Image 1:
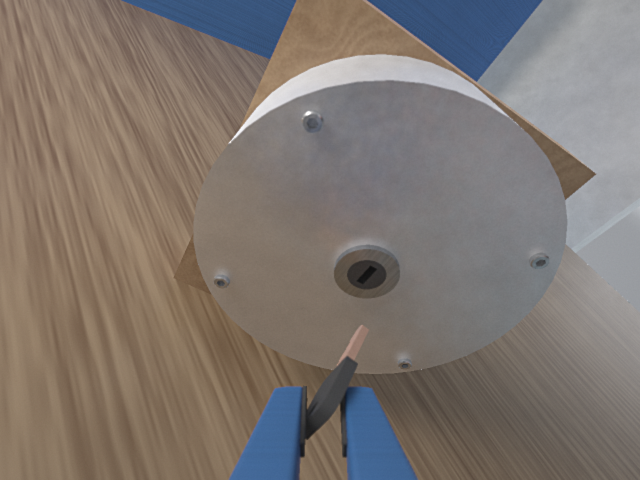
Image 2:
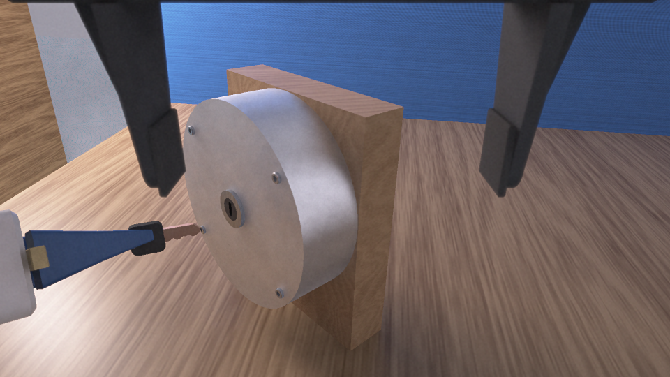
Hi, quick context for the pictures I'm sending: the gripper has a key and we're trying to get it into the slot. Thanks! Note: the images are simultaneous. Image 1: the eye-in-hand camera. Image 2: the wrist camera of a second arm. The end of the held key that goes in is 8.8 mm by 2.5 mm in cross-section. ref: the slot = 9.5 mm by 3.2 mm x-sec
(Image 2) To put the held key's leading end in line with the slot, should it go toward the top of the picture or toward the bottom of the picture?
Up

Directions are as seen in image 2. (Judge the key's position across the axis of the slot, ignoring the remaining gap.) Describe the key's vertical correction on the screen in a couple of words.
Move it up

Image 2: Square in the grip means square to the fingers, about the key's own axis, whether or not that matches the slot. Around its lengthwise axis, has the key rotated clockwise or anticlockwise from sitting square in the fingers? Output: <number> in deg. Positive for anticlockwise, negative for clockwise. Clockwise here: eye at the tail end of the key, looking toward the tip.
-28

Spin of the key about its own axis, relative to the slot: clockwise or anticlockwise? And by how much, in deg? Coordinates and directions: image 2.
5° anticlockwise

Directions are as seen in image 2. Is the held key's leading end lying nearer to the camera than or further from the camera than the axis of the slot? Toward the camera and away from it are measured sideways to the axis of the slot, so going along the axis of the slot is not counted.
Further

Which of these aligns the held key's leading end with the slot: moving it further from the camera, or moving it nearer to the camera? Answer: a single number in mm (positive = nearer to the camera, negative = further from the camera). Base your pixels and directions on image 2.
1.8

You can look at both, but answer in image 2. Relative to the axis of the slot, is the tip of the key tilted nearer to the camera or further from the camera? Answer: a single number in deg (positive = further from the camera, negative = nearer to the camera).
-19

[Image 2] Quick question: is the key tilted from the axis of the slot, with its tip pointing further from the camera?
No
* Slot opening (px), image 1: (366, 275)
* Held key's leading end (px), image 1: (362, 329)
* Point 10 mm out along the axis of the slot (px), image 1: (367, 293)
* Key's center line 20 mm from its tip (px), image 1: (340, 371)
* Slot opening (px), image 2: (230, 209)
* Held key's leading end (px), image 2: (199, 229)
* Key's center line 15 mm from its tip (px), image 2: (173, 233)
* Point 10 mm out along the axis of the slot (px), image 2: (216, 214)
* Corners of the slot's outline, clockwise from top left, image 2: (228, 201), (231, 203), (232, 217), (229, 215)
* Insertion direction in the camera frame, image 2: [0.74, -0.28, 0.61]
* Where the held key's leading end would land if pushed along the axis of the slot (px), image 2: (231, 217)
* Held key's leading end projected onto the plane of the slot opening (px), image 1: (361, 284)

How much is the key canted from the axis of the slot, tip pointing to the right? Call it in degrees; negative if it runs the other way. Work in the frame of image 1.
18

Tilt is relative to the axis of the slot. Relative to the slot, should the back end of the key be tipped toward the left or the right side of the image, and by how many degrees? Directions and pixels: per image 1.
Toward the right side, 18 degrees
